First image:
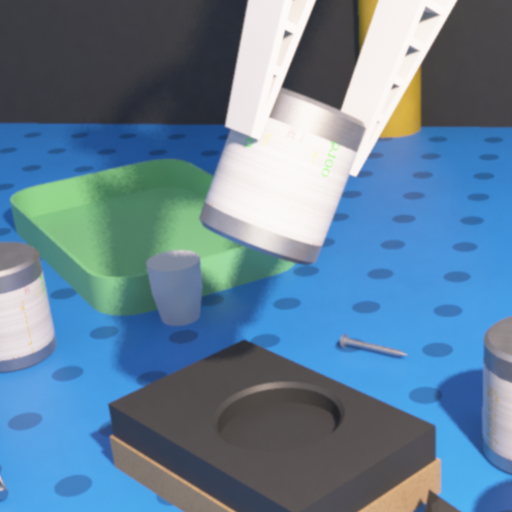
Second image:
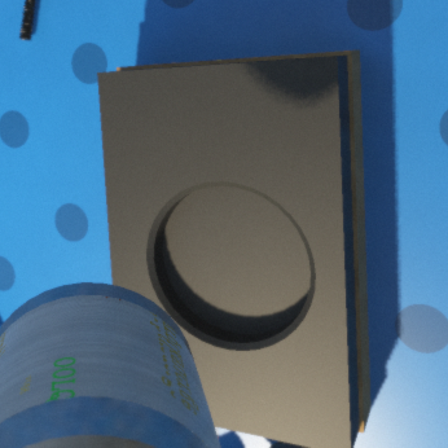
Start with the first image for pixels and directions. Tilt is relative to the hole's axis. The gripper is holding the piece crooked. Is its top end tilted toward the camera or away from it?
away
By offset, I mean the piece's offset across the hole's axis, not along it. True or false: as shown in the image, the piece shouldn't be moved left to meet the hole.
True
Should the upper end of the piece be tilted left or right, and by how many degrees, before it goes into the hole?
Left, 25.5 degrees
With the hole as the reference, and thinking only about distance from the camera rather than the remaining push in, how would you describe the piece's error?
Closer to the camera than the target
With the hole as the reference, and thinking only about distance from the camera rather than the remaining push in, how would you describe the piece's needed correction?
Further from the camera
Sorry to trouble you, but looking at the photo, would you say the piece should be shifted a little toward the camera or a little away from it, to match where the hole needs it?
away
